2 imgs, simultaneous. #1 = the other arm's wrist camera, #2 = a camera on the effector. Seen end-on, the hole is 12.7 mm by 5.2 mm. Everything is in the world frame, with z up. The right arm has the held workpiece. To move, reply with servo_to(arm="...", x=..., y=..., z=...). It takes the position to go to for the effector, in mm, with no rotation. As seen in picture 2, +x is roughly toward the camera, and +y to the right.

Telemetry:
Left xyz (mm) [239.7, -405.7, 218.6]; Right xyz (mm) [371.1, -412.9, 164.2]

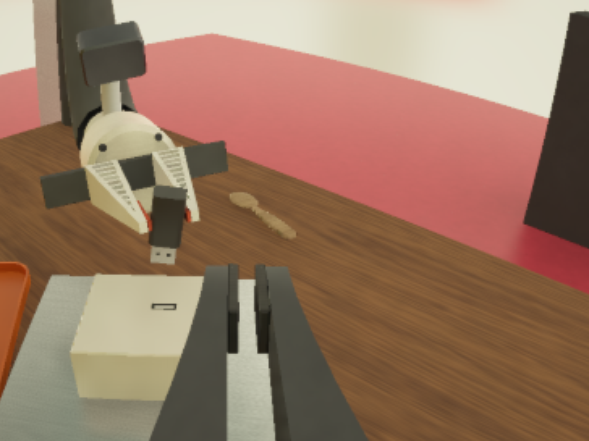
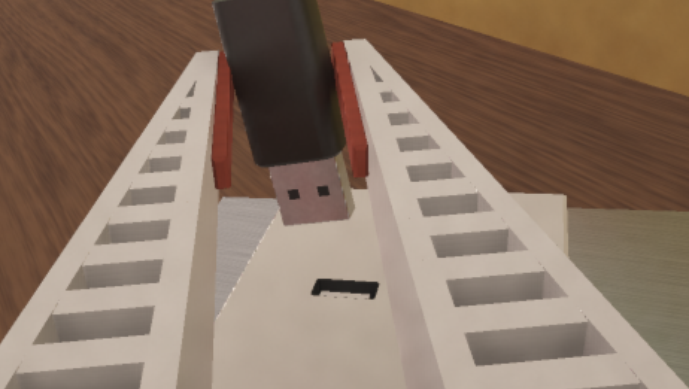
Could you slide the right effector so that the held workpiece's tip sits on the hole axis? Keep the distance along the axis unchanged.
servo_to(arm="right", x=362.6, y=-410.9, z=164.2)
